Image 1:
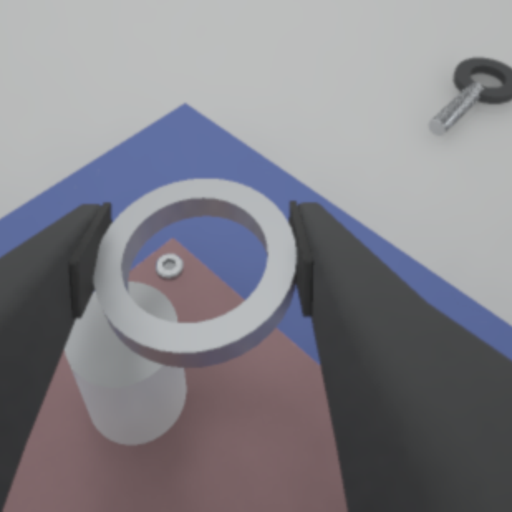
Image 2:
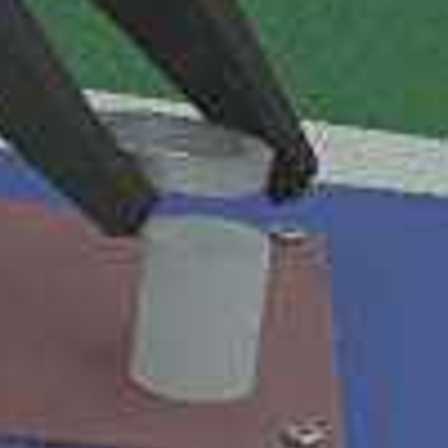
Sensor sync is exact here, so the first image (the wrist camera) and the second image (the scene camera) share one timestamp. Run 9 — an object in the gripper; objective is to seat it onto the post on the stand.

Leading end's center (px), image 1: (198, 273)
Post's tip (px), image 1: (121, 331)
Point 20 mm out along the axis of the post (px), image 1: (99, 243)
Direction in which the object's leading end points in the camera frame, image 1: [0.09, 0.74, 0.67]
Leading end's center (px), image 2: (168, 168)
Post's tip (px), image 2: (209, 236)
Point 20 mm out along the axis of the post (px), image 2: (228, 85)
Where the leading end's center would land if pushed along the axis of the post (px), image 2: (157, 254)
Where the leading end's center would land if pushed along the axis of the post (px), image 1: (202, 318)

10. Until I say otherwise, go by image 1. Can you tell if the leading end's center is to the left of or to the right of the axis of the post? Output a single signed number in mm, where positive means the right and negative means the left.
11

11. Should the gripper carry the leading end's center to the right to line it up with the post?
No

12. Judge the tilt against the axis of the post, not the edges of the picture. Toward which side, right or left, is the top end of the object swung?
left

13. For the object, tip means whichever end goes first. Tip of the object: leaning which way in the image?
Right

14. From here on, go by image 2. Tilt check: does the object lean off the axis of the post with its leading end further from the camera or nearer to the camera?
Nearer

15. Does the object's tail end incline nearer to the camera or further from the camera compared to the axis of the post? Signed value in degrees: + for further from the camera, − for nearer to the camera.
4
